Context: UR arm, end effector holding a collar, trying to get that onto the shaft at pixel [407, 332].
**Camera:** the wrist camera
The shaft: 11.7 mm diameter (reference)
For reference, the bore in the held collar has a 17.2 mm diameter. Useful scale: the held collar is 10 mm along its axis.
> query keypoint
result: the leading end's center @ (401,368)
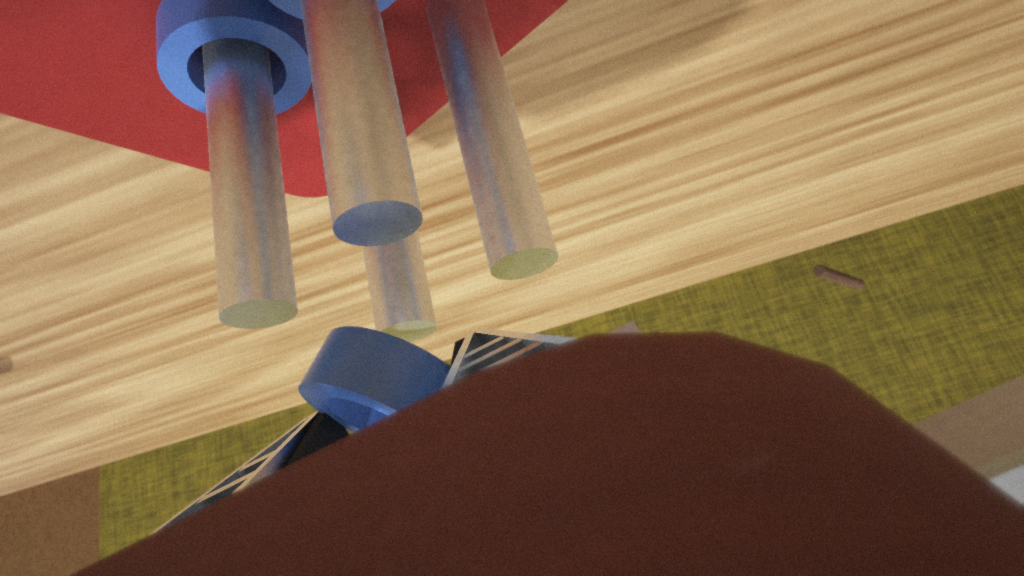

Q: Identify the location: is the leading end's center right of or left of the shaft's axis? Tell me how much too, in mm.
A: left, 2.0 mm
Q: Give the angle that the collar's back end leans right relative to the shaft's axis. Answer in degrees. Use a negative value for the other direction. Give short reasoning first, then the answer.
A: Leading end at (401,368)
10 mm back along its center line: (375,423)
If it were straight, that would be at (412,427)
The difference has a component of 35.5 px left
At about 6.35 px/mm, that's 35.5 / 6.35 = 5.6 mm
Its back end leans asin(5.6 / 10) = 34° that way, so its leading end points right
=> -34
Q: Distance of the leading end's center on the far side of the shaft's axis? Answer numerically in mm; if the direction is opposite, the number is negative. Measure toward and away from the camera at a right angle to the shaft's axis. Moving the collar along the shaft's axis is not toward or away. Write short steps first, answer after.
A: Leading end at (401,368), shaft at (407,332)
Gap along the axis ≈ 10.9 mm
Pushed straight on, it lands at (391,309)
Its miss has a component of 25.2 px toward the camera
Scale that way ≈ 1.93 px/mm
Offset = 25.2 / 1.93 = 13.1 mm
=> -13.1
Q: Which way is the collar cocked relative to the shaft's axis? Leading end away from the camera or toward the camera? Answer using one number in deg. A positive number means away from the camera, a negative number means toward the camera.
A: 6
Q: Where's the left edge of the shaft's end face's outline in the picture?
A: (376,337)
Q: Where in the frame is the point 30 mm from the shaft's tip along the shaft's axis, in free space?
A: (435,490)
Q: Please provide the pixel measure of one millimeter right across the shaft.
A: 5.2
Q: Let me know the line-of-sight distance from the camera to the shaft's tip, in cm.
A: 12.4 cm
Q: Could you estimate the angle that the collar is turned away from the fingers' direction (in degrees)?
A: 49 degrees
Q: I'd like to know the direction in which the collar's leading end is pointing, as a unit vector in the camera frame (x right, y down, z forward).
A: [0.35, -0.80, 0.48]
